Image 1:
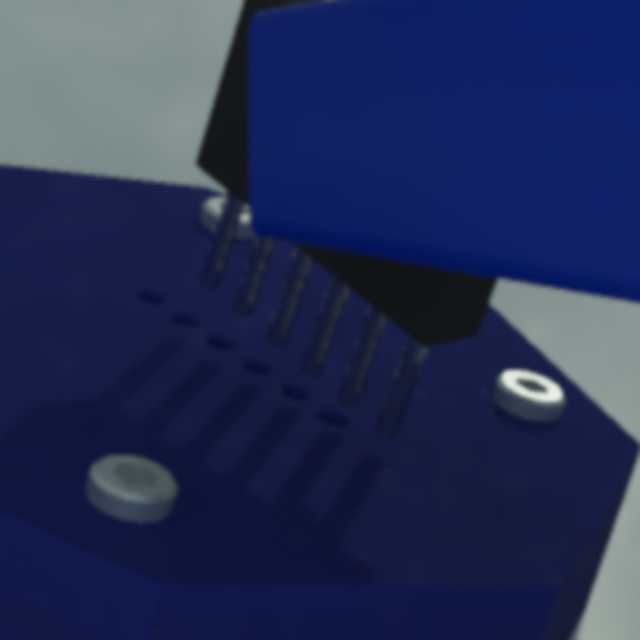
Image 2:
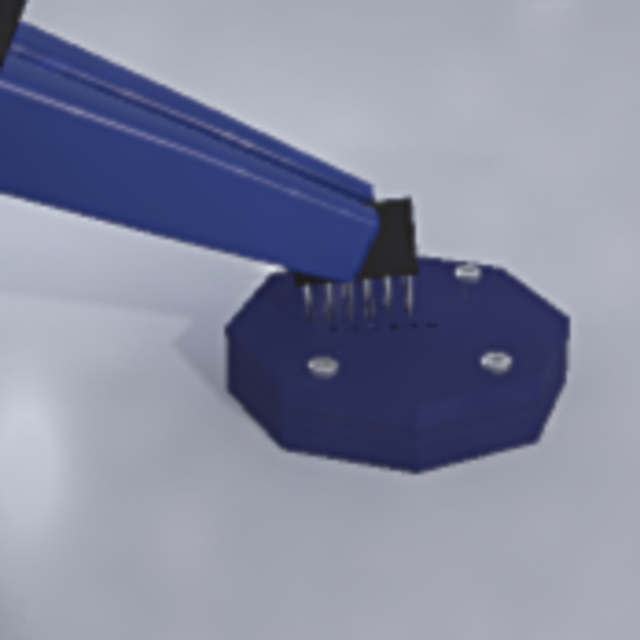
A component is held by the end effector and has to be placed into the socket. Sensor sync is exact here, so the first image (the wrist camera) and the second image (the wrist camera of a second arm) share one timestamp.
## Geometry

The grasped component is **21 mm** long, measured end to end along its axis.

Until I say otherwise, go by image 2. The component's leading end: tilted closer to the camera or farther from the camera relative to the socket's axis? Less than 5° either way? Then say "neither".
neither
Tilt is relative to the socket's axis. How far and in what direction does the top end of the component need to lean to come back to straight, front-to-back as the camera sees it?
3° toward the camera
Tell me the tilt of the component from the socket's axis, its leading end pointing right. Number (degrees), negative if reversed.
+6
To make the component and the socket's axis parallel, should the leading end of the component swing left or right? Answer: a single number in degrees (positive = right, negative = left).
-6
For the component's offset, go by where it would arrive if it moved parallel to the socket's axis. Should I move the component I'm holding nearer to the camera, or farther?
I should move it farther.
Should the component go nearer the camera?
No
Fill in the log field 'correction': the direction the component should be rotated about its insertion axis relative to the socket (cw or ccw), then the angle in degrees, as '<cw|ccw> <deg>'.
ccw 2
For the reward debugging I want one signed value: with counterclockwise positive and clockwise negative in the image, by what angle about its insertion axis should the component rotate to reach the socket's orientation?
2°
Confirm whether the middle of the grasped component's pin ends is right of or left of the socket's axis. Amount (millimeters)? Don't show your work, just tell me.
Left, 4.1 mm
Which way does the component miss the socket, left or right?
left
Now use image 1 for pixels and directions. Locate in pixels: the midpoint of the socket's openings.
(238,354)
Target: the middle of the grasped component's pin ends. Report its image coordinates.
(293,355)
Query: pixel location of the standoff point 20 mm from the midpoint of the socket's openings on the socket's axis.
(318,65)
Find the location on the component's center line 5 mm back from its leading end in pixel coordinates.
(315,287)
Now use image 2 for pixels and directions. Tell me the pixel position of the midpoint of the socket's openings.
(382,326)
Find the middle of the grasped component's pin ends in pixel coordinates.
(360,317)
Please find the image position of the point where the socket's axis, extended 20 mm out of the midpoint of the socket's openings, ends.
(385,223)
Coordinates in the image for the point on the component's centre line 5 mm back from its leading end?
(357,291)
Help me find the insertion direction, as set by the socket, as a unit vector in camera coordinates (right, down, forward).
[-0.01, 0.94, 0.35]
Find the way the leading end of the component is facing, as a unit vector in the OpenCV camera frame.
[0.09, 0.95, 0.30]
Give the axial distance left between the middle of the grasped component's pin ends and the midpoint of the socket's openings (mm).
2.0 mm
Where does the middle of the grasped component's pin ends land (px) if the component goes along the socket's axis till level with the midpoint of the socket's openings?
(360,327)
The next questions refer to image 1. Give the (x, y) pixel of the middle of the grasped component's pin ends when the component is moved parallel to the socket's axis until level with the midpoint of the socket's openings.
(285,383)
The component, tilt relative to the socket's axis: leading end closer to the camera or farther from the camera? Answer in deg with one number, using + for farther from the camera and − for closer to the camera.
+6
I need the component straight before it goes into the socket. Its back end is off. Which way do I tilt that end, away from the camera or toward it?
Away from the camera.
